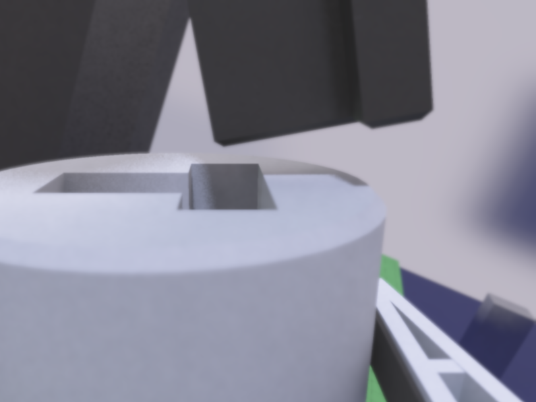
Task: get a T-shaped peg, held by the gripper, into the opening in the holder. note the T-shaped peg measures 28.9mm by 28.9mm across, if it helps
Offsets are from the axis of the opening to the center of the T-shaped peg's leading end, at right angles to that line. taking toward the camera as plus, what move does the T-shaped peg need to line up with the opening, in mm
+7.7 mm

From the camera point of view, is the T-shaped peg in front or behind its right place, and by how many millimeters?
Behind, 7.7 mm

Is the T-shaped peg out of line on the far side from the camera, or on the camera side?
On the far side from the camera, 7.7 mm.

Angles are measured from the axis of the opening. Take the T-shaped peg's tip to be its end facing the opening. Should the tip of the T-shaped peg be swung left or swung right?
It should be swung left.

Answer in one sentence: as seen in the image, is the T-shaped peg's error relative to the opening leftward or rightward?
Its error is rightward.
